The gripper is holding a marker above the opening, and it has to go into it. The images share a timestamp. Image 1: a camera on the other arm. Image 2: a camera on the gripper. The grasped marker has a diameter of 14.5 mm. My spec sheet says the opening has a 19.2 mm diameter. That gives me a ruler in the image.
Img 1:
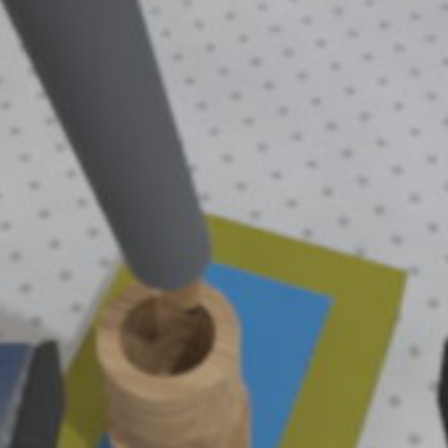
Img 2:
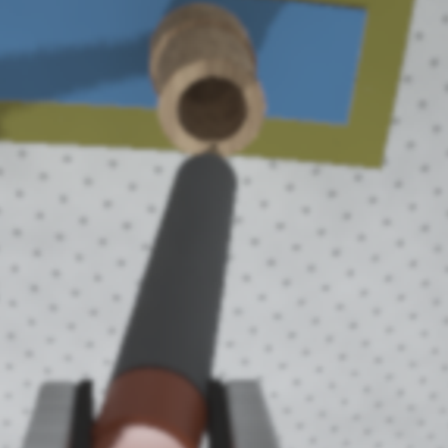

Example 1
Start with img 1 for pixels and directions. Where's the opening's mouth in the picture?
[167, 334]

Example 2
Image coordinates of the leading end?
[192, 312]

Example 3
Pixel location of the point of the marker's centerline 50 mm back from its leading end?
[138, 172]

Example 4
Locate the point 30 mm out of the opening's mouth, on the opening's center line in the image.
[155, 247]

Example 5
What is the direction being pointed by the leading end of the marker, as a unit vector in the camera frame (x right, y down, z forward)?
[0.12, 0.44, 0.89]

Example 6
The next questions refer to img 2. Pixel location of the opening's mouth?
[212, 110]

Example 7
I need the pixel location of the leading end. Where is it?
[214, 146]

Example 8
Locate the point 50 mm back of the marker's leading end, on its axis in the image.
[196, 227]

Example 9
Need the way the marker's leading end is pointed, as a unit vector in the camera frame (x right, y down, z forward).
[0.15, -0.51, 0.85]

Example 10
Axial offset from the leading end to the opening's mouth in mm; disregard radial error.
11.1 mm

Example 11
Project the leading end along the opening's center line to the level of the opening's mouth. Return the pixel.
[211, 130]

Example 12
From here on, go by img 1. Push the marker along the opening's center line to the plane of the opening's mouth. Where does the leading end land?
[195, 341]

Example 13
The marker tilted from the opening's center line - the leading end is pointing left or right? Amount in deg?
Right, 7°

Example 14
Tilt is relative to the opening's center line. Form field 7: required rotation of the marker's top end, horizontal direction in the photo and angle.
Right, 7°

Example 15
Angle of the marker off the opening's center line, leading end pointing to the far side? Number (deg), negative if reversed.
+6

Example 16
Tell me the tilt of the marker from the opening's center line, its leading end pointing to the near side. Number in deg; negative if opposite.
-6

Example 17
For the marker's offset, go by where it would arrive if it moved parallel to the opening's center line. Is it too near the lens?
Yes

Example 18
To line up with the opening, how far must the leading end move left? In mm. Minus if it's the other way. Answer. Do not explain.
+5.3

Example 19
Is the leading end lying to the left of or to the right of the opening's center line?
Right

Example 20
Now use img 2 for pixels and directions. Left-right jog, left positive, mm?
-1.4 mm
